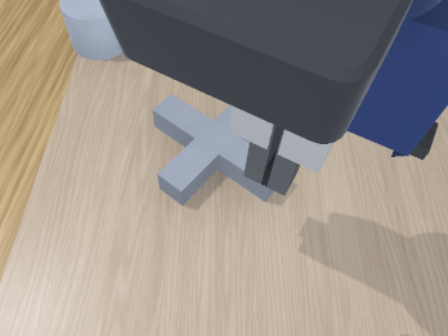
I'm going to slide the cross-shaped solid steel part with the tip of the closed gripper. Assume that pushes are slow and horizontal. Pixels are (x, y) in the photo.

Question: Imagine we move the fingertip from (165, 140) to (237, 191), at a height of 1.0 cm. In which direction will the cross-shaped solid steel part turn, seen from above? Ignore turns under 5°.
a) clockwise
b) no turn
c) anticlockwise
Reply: c
